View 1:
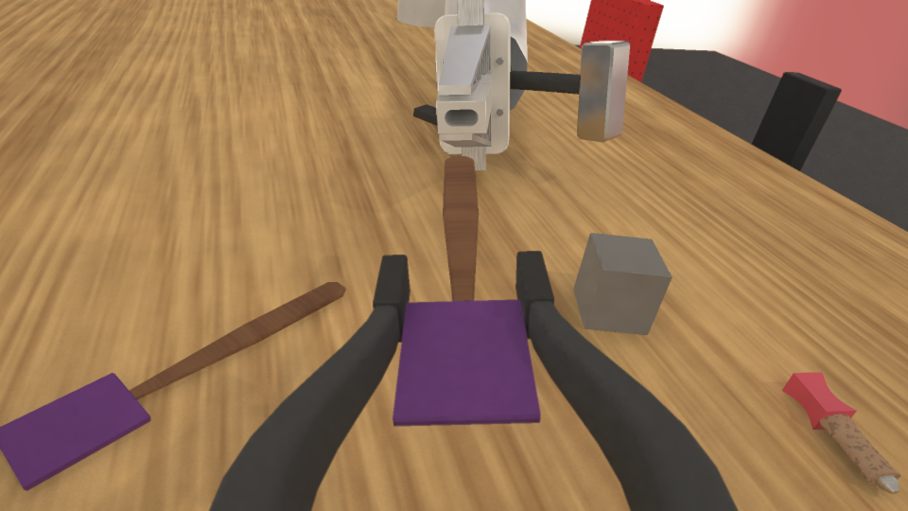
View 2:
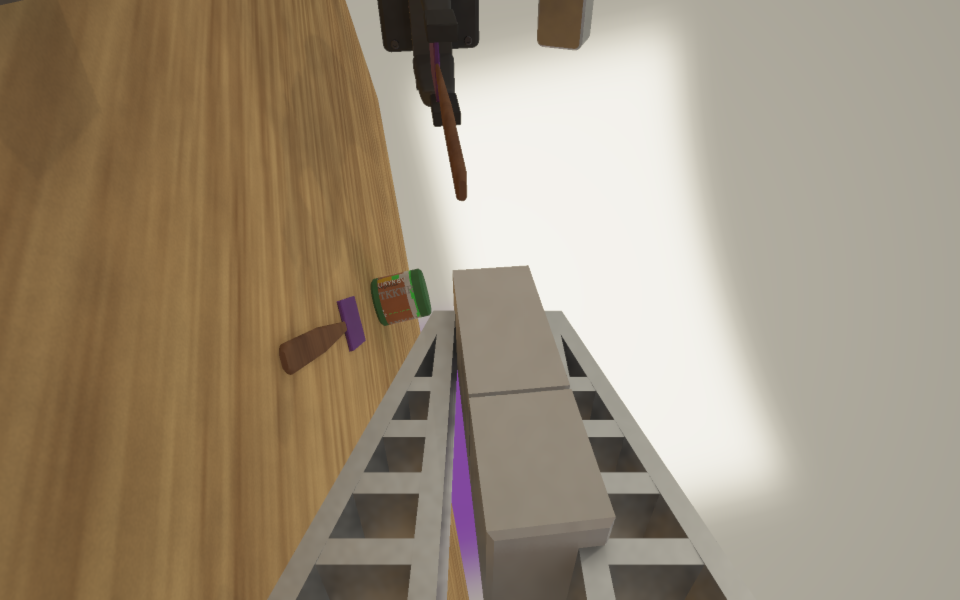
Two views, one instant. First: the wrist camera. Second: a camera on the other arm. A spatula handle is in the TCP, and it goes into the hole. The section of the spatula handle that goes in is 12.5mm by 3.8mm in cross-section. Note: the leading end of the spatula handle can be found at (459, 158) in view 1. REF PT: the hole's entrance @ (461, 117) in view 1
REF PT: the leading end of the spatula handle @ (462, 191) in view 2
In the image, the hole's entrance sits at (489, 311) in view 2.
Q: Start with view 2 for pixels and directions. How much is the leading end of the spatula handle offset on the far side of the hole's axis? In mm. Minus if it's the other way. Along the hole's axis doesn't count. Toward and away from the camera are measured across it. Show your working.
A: View 2: leading end at (462, 191), hole at (489, 311)
View 1: leading end at (459, 158), hole at (461, 117)
Let g be the gap along the axis, d the offset away from view 2's camera, and s the offset to the right in view 2
s ≈ -0.6 mm
In view 2 it looks 38.6 mm out along the axis: 0.64 g - 0.77 d = 38.6
In view 1 it looks 4.7 mm across the axis (right is positive): -0.98 d - 0.2 s = 4.7
Solving: g = 54.7 mm, d = -4.7 mm
Answer: -4.7
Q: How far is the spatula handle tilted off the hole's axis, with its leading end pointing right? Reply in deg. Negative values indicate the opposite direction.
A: 0
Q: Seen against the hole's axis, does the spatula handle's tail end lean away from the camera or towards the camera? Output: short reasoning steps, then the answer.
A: Leading end at (462, 191)
50 mm back along its center line: (447, 120)
If it were straight, that would be at (451, 134)
The difference has a component of 15.1 px towards the camera
At about 2.59 px/mm, that's 15.1 / 2.59 = 5.8 mm
Its tail end leans asin(5.8 / 50) = 7° that way, so its leading end points away from the camera
Answer: Towards
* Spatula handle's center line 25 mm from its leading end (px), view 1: (459, 183)
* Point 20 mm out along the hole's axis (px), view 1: (457, 130)
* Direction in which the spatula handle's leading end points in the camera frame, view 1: [0.00, -0.53, 0.85]
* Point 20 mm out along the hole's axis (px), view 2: (479, 264)
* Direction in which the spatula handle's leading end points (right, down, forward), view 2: [0.14, 0.69, -0.71]
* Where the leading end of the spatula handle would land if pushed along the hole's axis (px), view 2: (484, 296)
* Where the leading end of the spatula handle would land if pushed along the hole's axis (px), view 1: (470, 120)
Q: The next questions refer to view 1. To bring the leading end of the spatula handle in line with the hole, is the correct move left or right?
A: Left
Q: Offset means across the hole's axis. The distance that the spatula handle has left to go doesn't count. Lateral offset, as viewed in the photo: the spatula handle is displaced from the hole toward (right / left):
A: Right
